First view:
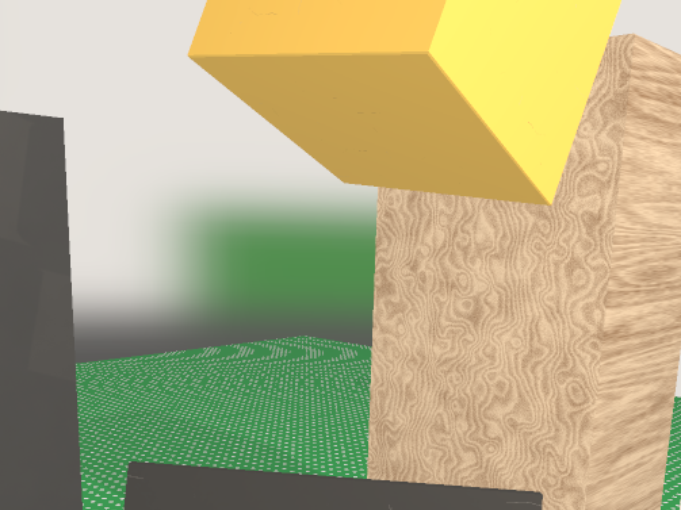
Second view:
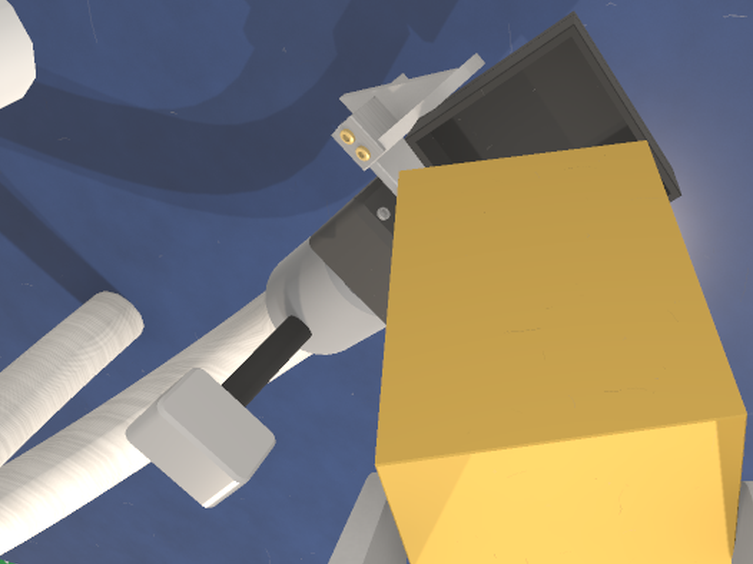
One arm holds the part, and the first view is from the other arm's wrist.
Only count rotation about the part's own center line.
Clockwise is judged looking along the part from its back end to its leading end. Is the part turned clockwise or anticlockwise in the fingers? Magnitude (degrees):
anticlockwise, 5 deg
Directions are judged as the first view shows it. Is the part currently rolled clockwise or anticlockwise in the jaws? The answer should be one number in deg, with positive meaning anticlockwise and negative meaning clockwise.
-5
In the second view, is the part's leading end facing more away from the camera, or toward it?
away
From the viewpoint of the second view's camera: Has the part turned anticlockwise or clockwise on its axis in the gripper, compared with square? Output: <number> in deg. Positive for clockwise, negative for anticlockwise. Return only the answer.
-5
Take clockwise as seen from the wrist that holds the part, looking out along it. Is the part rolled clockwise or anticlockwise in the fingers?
anticlockwise
